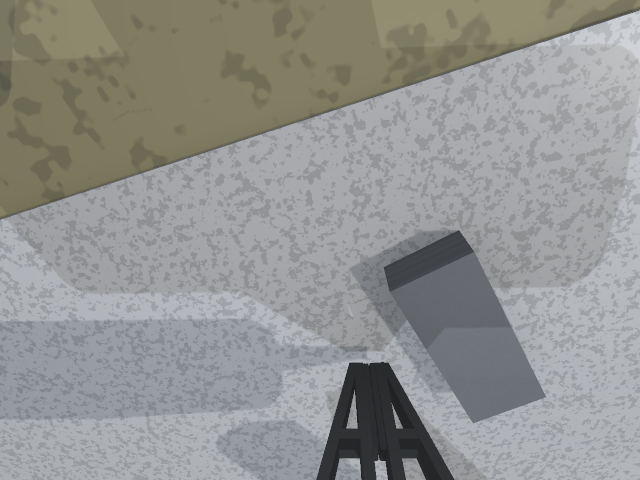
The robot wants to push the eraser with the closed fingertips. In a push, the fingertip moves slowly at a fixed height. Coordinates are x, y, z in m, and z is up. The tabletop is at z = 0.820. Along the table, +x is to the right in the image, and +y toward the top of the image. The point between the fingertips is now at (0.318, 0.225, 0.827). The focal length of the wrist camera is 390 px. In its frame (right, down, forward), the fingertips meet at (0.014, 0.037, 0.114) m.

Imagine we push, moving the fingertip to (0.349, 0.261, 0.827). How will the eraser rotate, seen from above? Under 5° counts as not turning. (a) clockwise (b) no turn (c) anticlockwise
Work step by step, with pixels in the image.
The push goes from (368, 368) to (503, 260).
In the image, it goes mostly right.
The center of mass is at (466, 333).
The push's line passes above the center of mass.
Pushing right, above the center of mass, turns it clockwise.
Answer: a

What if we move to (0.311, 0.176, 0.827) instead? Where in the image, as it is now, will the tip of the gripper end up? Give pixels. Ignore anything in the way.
(340, 473)

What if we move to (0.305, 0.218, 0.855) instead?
(321, 478)

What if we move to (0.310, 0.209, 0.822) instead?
(340, 394)

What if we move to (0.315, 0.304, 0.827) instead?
(374, 72)
